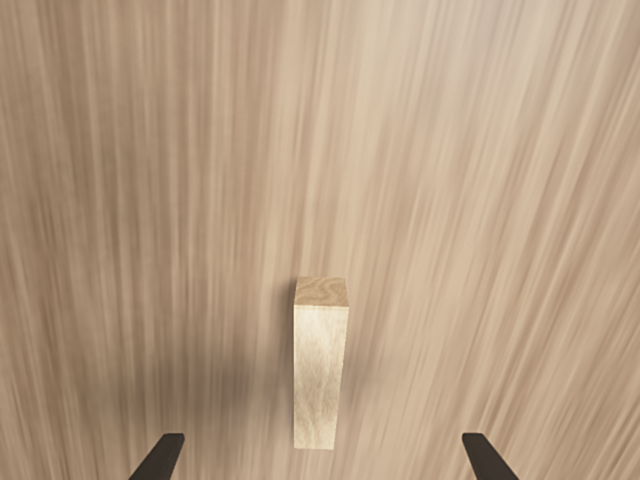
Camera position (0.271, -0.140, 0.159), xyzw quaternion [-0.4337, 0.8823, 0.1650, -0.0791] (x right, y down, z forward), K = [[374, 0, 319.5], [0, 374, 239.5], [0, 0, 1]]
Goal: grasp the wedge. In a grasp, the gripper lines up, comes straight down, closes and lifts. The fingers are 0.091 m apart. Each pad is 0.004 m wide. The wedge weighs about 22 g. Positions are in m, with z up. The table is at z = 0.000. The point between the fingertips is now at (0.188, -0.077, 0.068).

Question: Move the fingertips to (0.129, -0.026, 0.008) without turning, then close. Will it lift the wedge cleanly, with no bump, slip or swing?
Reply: No.

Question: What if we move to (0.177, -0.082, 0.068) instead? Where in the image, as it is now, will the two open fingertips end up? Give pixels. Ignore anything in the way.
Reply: (218, 448) and (491, 447)

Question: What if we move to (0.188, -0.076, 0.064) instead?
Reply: (187, 428) and (456, 427)

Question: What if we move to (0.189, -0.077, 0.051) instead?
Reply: (198, 395) and (445, 395)

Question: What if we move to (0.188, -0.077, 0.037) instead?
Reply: (210, 372) and (435, 372)
